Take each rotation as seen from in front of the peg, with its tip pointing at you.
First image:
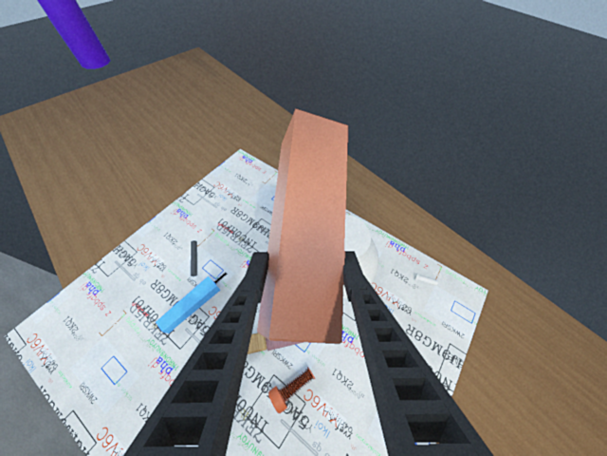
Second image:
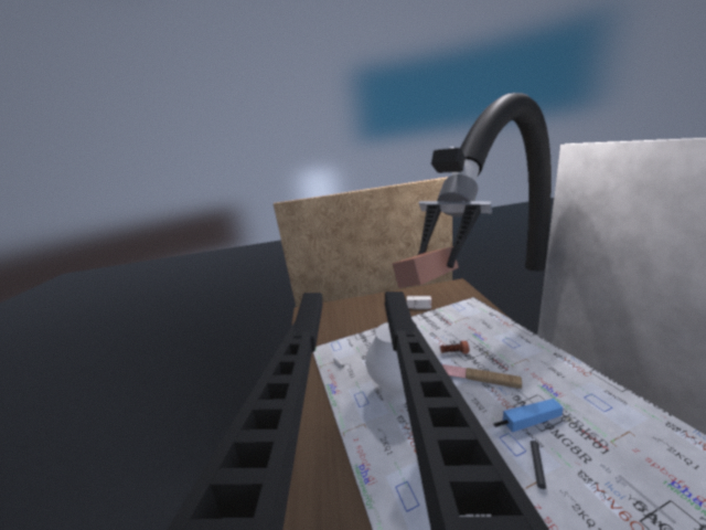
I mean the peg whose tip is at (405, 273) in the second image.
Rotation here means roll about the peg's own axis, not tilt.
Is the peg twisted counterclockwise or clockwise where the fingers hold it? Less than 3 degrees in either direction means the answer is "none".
counterclockwise
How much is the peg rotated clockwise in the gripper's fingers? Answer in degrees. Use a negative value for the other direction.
-19
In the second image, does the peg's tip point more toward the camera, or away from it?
toward
